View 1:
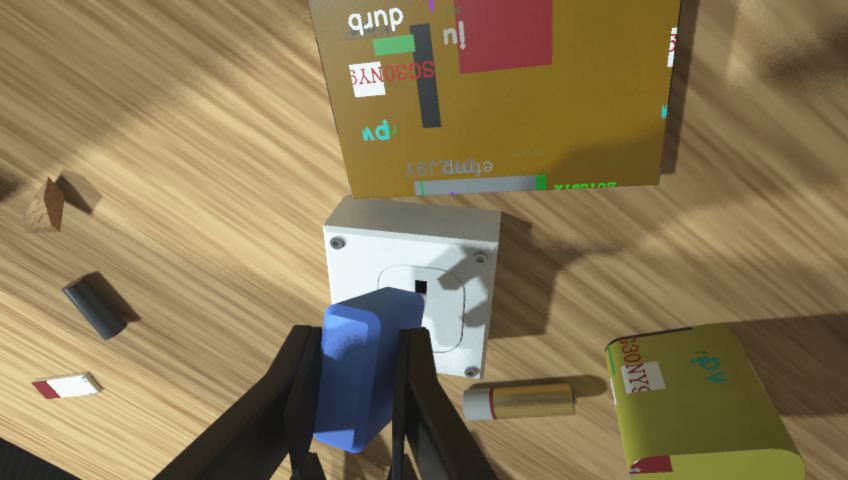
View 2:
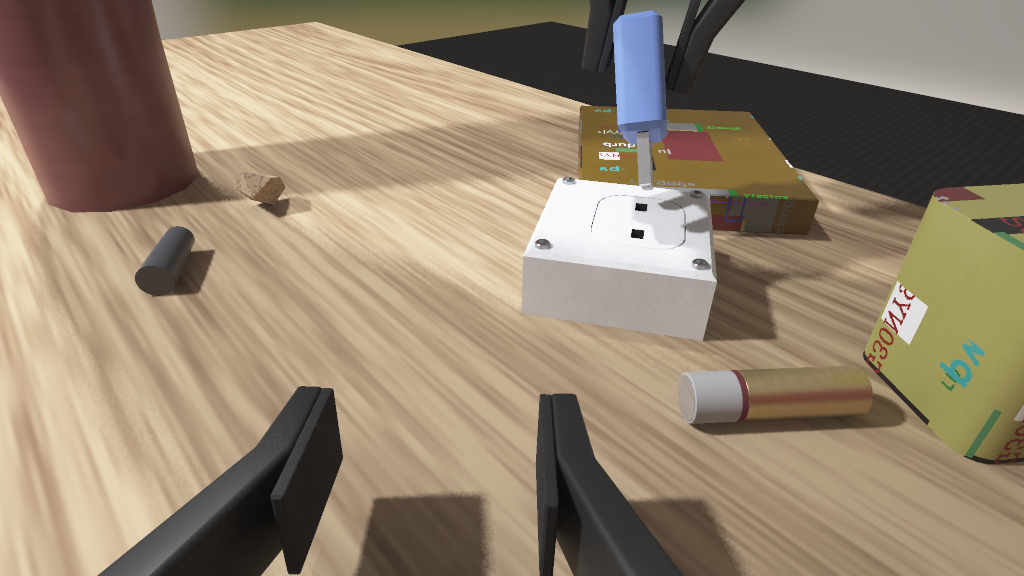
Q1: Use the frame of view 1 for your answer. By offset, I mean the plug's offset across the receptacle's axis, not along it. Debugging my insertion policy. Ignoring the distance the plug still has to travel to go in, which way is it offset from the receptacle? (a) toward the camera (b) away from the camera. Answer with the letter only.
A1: a
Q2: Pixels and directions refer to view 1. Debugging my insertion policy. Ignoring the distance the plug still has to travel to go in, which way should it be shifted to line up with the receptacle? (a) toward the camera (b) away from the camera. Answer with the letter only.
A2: b
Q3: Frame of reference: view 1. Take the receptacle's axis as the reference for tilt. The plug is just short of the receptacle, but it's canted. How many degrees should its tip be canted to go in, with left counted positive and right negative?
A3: +16°
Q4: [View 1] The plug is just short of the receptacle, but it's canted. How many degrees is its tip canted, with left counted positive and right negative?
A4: -16°
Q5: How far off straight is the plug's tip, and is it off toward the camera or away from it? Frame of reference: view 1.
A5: 25°, away from the camera
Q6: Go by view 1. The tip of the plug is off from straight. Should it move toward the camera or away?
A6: toward
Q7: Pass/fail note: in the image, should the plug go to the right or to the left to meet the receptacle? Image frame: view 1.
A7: To the left
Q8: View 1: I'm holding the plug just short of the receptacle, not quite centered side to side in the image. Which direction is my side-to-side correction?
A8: Leftward.
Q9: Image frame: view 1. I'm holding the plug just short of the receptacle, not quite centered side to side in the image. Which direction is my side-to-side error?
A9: Rightward.
